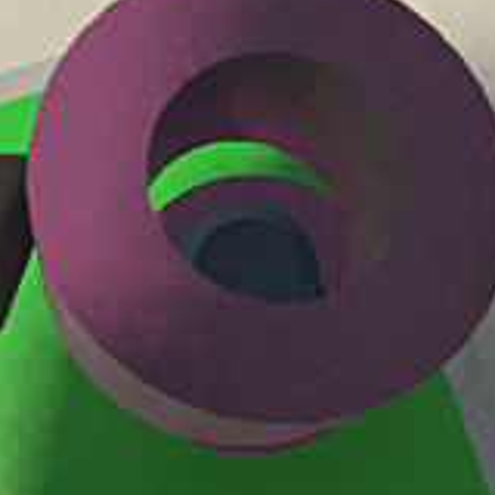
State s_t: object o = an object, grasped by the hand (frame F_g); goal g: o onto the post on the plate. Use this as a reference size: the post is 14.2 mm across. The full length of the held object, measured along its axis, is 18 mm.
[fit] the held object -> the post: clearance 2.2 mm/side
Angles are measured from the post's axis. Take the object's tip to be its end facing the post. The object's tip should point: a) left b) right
b

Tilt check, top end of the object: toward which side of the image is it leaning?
Right

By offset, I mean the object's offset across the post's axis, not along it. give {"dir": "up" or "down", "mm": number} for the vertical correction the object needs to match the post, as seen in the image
{"dir": "down", "mm": 0.9}

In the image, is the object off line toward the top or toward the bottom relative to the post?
Toward the top

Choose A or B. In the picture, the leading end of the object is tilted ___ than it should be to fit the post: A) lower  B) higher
A

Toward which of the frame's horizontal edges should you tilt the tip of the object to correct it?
Toward the top edge

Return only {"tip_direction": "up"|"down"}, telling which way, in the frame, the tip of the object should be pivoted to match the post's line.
{"tip_direction": "up"}
